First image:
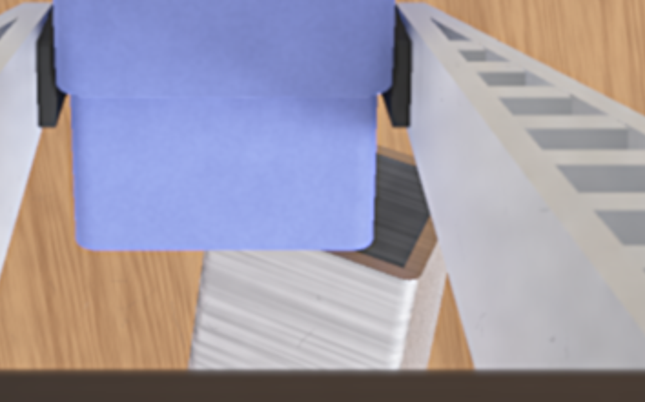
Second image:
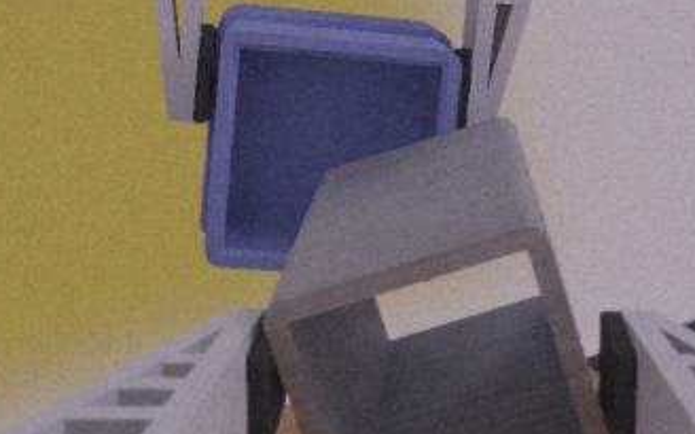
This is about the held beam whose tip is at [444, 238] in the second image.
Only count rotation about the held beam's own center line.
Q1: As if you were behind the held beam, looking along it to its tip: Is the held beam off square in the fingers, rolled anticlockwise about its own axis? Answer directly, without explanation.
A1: Yes

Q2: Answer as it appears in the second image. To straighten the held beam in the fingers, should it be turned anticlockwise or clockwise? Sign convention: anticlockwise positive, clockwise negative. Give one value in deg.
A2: -18

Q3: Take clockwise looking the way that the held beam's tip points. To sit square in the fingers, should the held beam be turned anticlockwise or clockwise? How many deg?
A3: Clockwise, 18°
